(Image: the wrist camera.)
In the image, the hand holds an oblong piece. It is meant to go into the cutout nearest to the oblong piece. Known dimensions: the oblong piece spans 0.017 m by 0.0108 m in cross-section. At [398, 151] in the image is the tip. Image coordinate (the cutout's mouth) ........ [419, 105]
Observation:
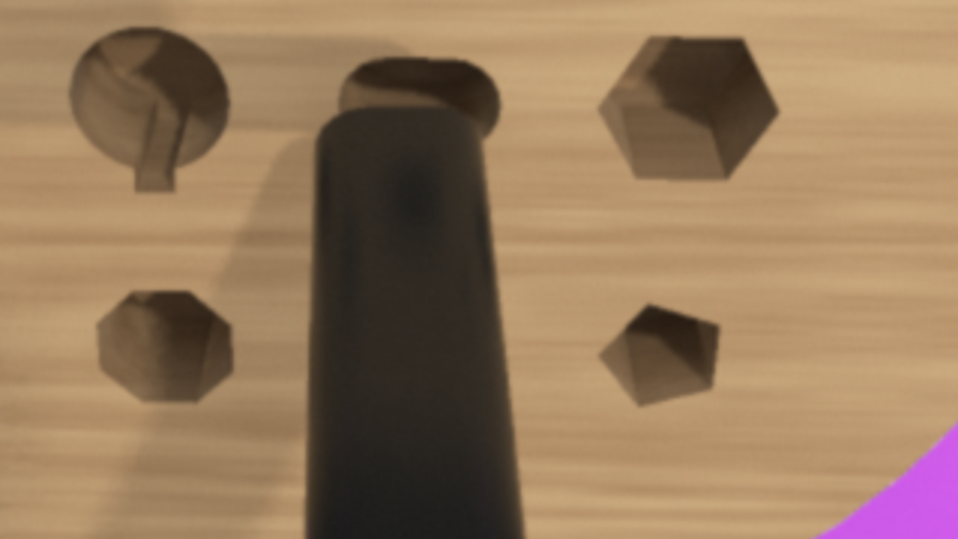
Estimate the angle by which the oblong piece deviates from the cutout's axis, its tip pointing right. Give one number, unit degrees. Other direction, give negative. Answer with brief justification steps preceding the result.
Tip at [398, 151]
50 mm back along its center line: [414, 523]
If it were straight, that would be at [388, 459]
The difference has a component of 27.2 px right
At about 13.18 px/mm, that's 27.2 / 13.18 = 2.1 mm
Its tail end leans asin(2.1 / 50) = 2° that way, so its tip points left
Answer: -2
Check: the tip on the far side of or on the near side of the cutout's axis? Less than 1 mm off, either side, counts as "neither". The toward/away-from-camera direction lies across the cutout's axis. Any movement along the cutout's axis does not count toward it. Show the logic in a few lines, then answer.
Tip at [398, 151], cutout at [419, 105]
Gap along the axis ≈ 11.6 mm
Pushed straight in, it lands at [400, 100]
Its miss has a component of 4.2 px to the near side
Scale that way ≈ 8.58 px/mm
Offset = 4.2 / 8.58 = 0.5 mm
Answer: neither
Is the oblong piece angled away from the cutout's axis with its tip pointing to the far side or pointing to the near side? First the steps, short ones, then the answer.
If it were straight, the oblong piece would be seen about 27° from end-on
It's seen about 35° from end-on
Its tail end leans 35 - 27 = 8° to the far side, so its tip points to the near side
Answer: Near side
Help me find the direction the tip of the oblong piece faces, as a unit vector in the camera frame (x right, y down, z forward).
[-0.04, -0.60, 0.80]
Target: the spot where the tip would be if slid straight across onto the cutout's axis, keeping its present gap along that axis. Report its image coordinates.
[419, 156]
